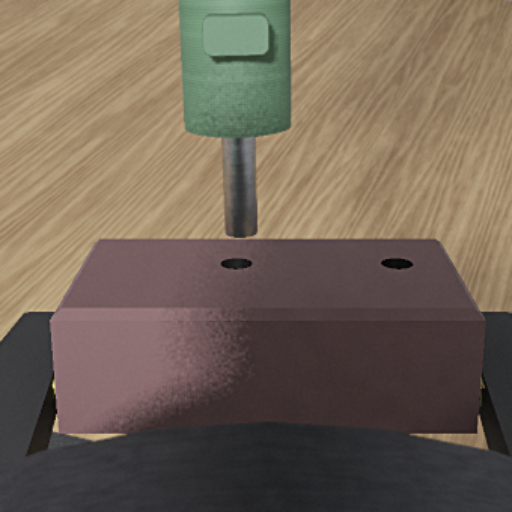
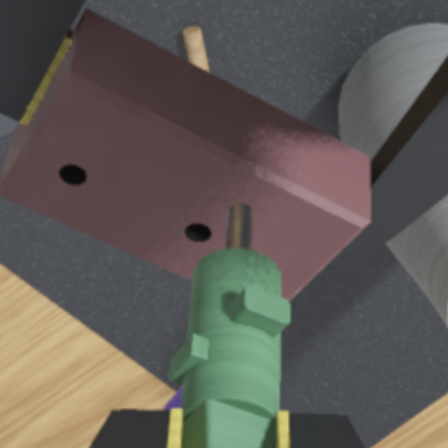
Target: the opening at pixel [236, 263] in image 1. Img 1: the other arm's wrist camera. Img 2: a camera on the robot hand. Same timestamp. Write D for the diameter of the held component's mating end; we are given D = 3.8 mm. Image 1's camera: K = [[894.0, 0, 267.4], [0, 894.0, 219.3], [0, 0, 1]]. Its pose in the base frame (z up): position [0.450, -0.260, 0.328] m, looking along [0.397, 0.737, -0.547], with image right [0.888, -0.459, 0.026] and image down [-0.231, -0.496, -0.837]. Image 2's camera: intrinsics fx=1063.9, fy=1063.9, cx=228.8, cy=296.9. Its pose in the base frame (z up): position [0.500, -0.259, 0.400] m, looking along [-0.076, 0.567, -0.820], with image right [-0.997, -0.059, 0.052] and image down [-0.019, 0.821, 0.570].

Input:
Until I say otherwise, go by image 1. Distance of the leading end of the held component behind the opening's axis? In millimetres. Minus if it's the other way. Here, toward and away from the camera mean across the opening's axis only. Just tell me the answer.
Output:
-15.9
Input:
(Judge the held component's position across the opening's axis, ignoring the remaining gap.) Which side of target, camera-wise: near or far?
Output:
Near.
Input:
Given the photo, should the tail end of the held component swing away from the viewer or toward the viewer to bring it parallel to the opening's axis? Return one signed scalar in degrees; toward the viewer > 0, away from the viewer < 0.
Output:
-1
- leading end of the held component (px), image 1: (241, 232)
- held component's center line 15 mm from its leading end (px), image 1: (237, 101)
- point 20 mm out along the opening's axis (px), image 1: (234, 115)
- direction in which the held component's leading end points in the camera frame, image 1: [0.02, 0.95, 0.31]
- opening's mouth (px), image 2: (198, 232)
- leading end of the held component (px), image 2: (240, 212)
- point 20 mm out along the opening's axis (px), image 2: (186, 332)
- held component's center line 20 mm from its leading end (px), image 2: (234, 323)
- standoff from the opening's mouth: 9.5 mm
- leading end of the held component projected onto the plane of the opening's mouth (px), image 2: (244, 166)
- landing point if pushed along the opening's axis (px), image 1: (242, 310)
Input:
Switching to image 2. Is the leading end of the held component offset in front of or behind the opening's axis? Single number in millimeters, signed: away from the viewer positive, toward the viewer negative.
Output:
-14.7
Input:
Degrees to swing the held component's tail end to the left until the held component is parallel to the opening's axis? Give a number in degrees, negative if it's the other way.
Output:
+1
